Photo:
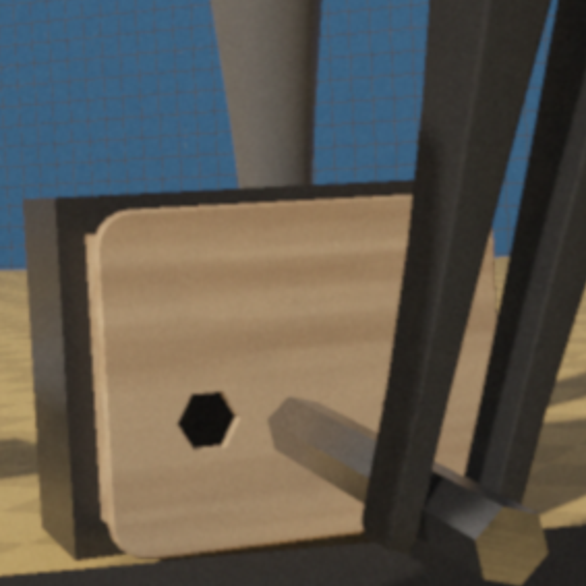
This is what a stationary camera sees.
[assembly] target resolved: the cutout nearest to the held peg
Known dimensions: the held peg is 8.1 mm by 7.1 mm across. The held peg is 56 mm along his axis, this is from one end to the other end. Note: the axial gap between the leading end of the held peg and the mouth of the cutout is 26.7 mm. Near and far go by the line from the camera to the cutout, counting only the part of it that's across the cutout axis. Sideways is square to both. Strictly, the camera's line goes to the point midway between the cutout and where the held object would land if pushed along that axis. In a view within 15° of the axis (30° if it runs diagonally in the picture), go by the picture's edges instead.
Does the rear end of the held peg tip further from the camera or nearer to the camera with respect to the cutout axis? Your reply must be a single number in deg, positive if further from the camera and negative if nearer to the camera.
3.3
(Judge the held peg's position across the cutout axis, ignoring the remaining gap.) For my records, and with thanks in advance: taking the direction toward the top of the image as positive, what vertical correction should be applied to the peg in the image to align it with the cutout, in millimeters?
-3.8 mm
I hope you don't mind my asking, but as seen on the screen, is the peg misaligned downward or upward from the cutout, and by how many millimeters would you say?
Upward, 3.8 mm
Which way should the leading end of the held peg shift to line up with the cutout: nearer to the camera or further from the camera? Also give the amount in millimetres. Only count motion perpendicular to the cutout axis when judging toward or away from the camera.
2.4 mm nearer
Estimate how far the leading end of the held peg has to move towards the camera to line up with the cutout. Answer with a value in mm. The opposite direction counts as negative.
2.4
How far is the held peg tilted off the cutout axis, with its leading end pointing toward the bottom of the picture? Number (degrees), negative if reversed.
-3.6
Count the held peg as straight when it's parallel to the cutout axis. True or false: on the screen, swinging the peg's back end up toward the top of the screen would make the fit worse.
False
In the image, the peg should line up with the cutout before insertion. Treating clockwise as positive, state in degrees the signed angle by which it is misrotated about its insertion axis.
+17.0°
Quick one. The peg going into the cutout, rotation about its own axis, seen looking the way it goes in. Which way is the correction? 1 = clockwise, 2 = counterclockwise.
2
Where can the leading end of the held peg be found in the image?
[296, 425]
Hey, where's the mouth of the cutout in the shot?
[208, 421]
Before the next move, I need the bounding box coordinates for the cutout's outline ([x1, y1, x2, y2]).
[178, 391, 238, 450]
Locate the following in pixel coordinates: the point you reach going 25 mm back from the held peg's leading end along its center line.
[376, 470]
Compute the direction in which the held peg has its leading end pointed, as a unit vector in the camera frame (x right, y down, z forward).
[-0.36, -0.11, 0.93]
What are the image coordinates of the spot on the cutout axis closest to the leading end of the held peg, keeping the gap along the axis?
[269, 446]
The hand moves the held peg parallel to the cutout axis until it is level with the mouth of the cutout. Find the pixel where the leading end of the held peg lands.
[233, 402]
